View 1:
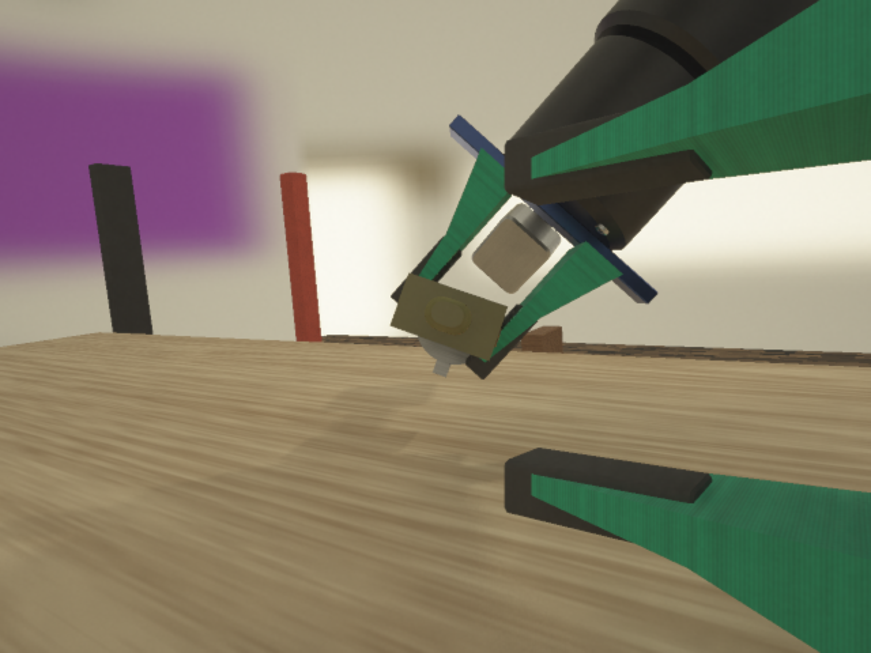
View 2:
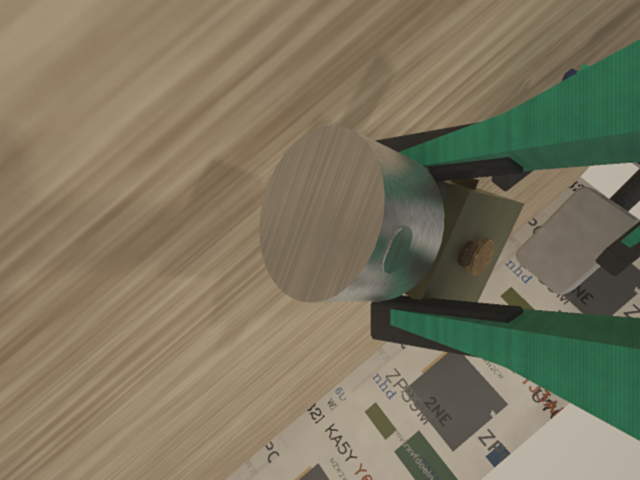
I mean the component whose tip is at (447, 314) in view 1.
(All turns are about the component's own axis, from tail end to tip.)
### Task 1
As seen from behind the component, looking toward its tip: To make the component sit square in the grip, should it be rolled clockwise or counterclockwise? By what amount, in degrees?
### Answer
counterclockwise, 22.7°
